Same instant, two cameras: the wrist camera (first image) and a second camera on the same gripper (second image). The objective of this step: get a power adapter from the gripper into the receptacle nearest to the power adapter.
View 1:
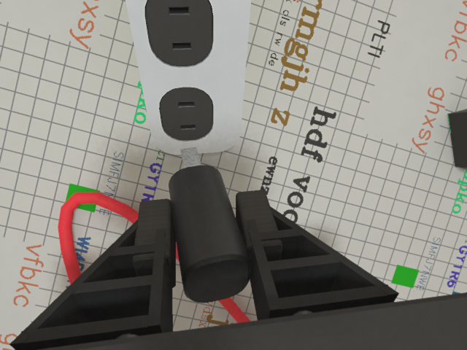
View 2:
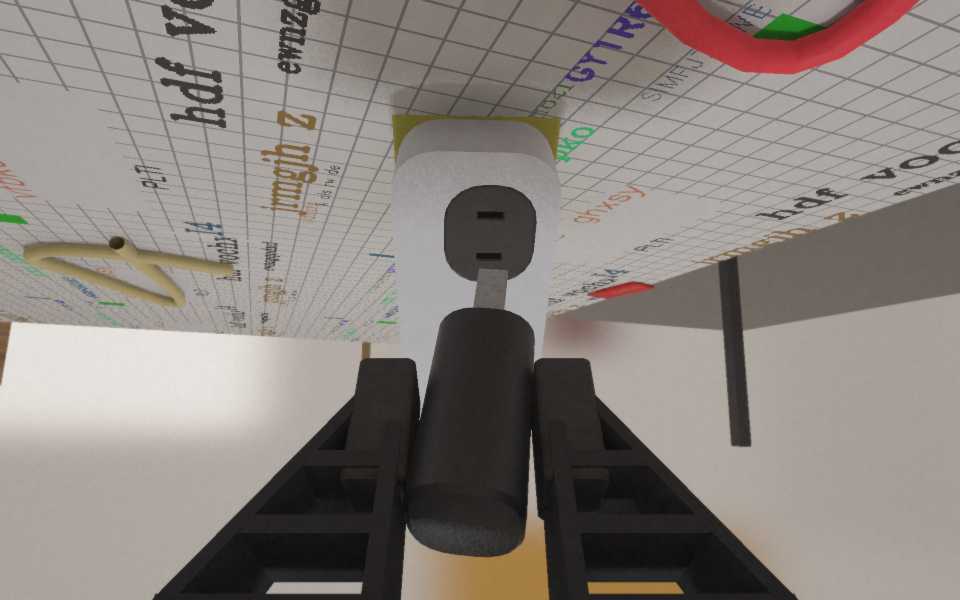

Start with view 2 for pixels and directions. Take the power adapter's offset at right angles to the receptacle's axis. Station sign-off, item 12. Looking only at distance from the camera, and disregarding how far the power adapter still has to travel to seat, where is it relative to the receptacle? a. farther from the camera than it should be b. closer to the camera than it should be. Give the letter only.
b
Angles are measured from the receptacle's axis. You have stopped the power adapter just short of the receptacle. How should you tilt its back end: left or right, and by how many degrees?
Right, 7°
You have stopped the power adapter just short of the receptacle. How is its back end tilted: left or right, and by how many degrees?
Left, 7°
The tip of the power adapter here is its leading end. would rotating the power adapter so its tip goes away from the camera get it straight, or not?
yes
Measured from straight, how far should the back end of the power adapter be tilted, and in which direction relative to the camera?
5°, toward the camera
